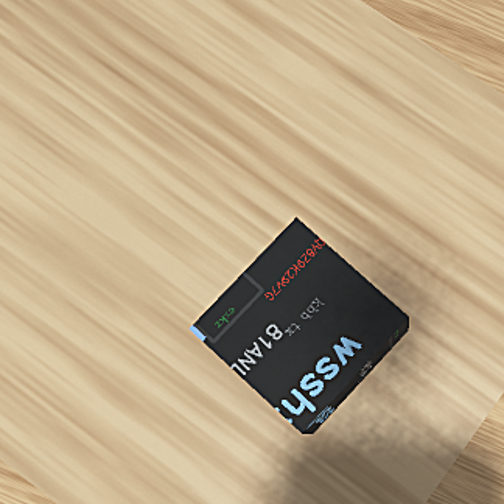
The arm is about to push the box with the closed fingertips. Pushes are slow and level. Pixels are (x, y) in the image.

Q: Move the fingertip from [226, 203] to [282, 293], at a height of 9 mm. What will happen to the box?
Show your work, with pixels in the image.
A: In the image, it goes mostly down.
The center of mass is at [304, 329].
The push's line passes through the center of mass.
Pushing down, through the center of mass, slides it with almost no turn.
Answer: It slides along with almost no turn.
